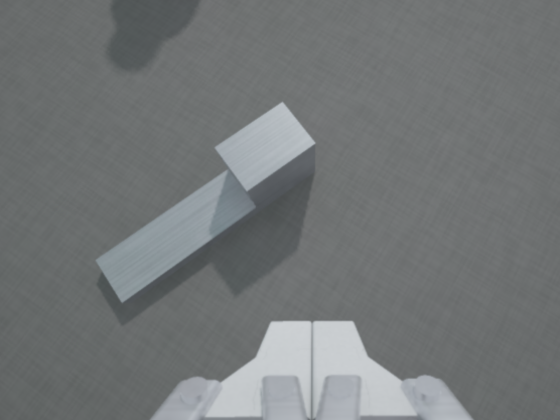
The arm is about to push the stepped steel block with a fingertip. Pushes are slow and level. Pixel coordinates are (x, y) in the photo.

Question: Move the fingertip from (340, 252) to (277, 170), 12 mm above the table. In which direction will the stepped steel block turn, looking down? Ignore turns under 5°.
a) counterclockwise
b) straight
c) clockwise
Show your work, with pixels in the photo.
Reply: In the photo, it goes mostly up.
The center of mass is at (238, 186).
The push's line passes right of the center of mass.
Pushing up, right of the center of mass, turns it counterclockwise.
Answer: a
